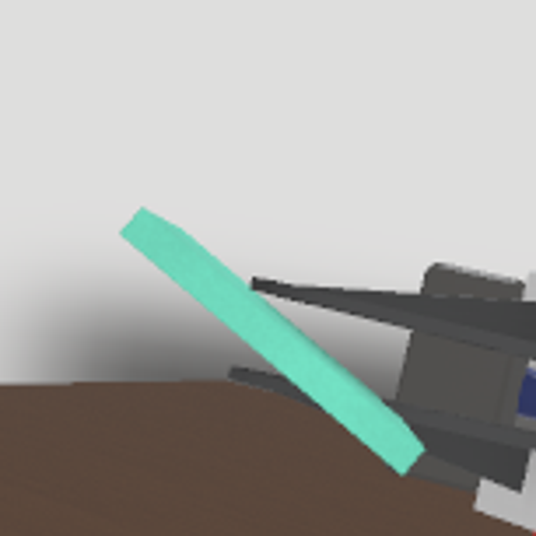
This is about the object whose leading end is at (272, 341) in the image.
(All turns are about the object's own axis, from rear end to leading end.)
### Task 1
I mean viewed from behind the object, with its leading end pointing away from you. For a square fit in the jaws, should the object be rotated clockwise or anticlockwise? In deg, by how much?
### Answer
Clockwise, 27 degrees
